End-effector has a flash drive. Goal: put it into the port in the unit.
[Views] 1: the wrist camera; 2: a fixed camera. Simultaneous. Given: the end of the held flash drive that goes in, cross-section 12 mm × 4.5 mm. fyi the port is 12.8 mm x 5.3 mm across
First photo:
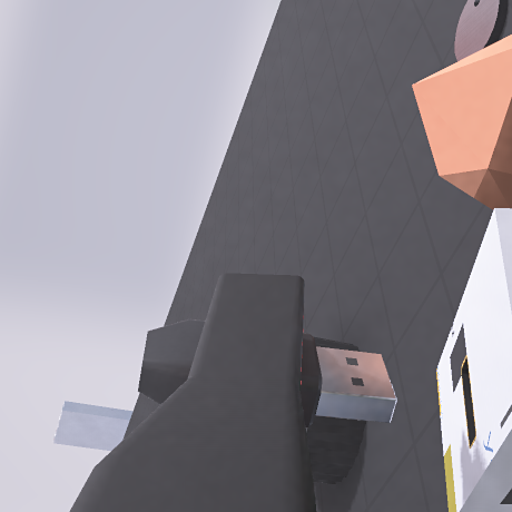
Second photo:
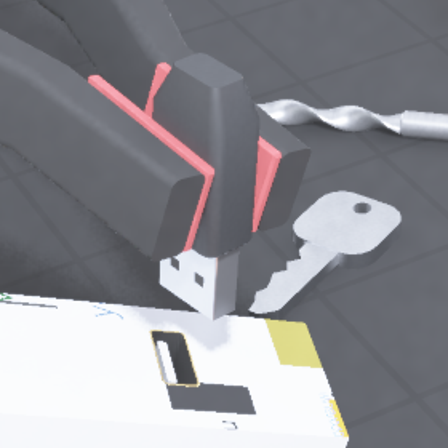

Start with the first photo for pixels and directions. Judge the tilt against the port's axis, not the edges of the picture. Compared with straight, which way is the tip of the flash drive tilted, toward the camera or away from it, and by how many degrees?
Away from the camera, 12°

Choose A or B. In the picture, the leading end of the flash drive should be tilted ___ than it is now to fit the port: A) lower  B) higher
B

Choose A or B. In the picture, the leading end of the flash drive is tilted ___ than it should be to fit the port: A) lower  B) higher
A

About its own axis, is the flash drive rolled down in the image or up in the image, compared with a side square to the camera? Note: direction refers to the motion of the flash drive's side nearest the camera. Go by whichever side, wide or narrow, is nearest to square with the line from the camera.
Down

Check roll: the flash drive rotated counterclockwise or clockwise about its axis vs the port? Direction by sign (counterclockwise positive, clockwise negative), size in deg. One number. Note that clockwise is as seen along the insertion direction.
31

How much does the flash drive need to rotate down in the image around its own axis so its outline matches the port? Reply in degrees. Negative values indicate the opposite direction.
31

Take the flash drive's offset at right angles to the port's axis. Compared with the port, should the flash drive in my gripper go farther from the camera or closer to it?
It should go closer to the camera.

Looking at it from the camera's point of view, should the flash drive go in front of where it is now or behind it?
front

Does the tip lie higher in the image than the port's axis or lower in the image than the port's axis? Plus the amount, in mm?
1.8 mm higher

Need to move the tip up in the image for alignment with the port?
No
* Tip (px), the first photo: (386, 387)
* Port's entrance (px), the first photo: (468, 401)
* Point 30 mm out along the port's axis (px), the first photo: (276, 396)
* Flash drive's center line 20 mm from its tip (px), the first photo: (261, 373)
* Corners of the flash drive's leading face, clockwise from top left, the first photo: (382, 353), (397, 399), (390, 424), (375, 376)
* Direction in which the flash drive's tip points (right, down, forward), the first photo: [0.97, 0.16, 0.19]
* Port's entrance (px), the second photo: (174, 357)
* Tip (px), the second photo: (196, 297)
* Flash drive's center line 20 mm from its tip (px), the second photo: (202, 182)
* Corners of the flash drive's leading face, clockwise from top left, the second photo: (158, 284), (181, 273), (235, 310), (213, 322)
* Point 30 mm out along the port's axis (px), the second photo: (225, 193)
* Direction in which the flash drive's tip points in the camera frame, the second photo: [-0.09, 0.80, 0.60]
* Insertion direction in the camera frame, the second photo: [-0.30, 0.79, 0.53]
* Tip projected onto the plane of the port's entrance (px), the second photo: (175, 365)
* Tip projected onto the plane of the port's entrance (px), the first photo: (467, 389)
